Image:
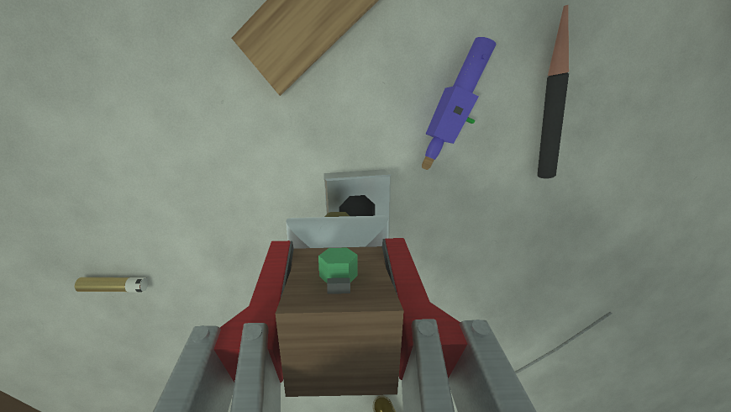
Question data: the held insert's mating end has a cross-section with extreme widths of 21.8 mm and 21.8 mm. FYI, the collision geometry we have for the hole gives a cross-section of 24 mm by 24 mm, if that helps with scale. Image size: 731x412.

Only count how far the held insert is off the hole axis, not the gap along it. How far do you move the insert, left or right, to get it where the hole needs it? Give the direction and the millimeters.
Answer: 14.8 mm right
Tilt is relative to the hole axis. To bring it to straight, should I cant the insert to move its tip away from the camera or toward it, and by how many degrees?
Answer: Tip toward the camera, 3°
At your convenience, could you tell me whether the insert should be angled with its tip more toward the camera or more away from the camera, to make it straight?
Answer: Toward
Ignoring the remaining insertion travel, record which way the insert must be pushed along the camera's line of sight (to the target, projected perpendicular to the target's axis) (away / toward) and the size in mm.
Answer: Away, 5.0 mm
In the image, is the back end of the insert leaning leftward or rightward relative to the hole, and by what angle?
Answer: Leftward, 4°
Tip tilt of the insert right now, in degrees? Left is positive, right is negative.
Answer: -4°
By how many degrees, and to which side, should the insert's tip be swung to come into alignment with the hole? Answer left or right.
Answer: 4 degrees, left
